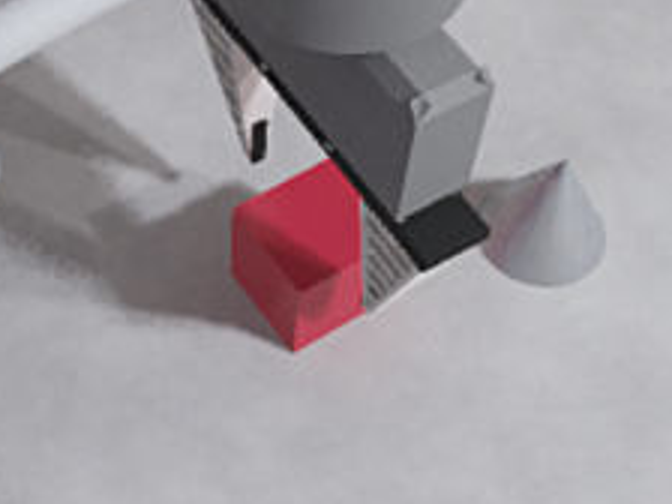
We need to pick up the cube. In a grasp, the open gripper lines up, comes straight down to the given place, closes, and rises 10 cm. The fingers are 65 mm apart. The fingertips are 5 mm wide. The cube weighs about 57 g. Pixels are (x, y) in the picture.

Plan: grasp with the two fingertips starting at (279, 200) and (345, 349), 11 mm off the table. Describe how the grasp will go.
It's held firmly, and lifts cleanly.
